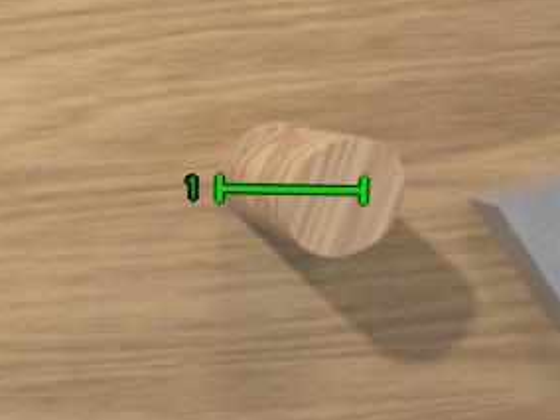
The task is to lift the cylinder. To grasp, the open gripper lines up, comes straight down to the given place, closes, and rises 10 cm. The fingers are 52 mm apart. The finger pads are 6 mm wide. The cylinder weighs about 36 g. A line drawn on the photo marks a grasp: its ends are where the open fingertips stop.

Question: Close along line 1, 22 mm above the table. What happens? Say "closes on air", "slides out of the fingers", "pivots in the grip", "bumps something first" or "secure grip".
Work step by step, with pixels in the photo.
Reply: Open fingertips: [219, 188] and [363, 190]
Way in: clear.
The fingers overlap it by 33 mm from their tips.
Width at the pads: 36 mm
Once gripped, the pads press on it head-on.
Weight: about 36 g
Center of mass: [303, 184], 3 mm horizontally from the middle of where it's gripped
The pads can hold that.
Answer: secure grip
